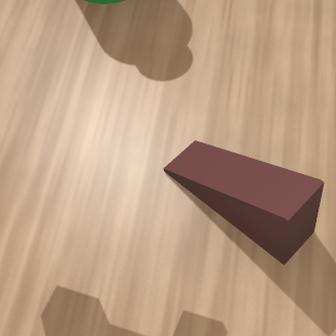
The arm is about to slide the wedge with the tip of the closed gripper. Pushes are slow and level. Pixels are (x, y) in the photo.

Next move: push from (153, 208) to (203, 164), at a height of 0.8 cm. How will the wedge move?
It slides, and turns clockwise by about 30° (seen from above).
